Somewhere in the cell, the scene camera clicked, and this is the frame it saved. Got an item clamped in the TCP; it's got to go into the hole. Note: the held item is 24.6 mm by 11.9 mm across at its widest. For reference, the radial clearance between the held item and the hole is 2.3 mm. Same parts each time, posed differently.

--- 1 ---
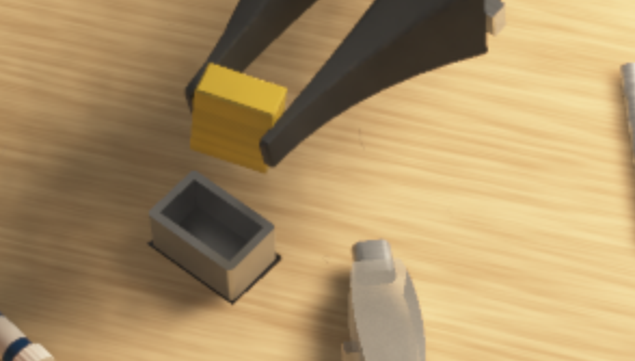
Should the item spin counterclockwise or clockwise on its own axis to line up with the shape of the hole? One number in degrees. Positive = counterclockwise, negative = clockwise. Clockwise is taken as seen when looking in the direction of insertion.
-21

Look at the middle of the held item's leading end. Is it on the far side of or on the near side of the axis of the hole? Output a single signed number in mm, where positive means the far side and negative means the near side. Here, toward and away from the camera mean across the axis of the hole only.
+3.2
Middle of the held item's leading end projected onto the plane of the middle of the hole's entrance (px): [238, 209]

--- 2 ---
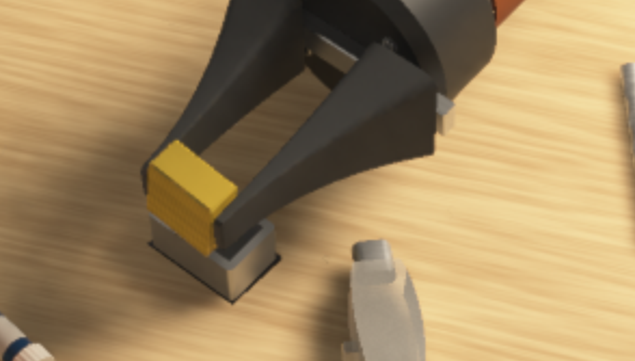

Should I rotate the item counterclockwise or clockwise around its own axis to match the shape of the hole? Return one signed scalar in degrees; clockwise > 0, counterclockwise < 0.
0

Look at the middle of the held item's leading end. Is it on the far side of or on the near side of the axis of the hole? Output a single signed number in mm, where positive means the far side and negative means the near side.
-8.5
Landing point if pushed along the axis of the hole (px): [191, 244]

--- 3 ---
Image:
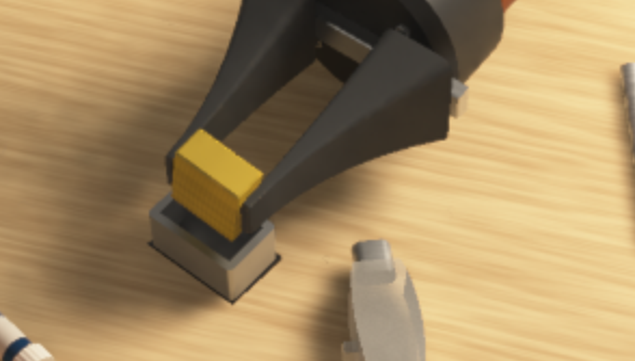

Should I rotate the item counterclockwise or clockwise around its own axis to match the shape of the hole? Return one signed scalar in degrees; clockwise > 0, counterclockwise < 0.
+3

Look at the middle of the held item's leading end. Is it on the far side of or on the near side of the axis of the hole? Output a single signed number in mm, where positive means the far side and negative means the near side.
+2.7
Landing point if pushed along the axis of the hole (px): [213, 212]

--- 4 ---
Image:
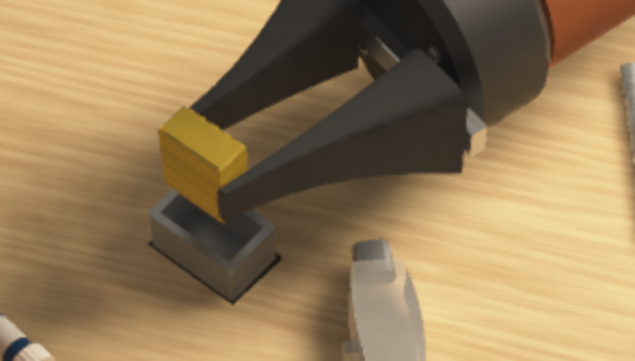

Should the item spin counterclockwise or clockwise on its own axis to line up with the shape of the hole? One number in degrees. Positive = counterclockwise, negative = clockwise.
0

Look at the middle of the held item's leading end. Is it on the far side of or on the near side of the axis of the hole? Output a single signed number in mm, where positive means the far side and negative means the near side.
-0.8
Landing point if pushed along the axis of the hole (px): [209, 222]

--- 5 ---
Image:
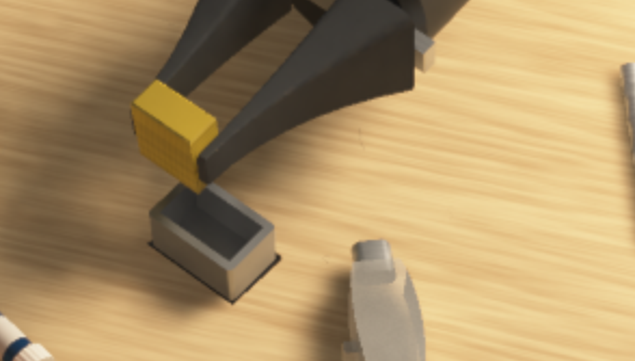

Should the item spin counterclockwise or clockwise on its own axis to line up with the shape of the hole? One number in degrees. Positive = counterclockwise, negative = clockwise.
0

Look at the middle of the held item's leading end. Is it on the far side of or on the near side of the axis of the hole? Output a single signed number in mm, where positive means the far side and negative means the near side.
+16.8
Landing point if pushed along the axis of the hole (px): [183, 178]
